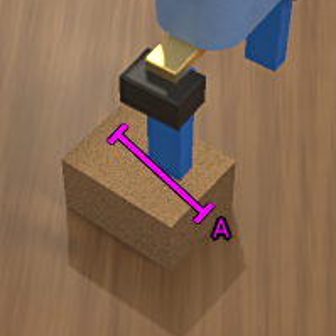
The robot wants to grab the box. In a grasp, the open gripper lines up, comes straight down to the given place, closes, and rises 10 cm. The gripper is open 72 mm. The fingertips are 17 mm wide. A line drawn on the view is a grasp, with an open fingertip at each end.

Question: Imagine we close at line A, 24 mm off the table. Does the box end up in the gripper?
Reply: No
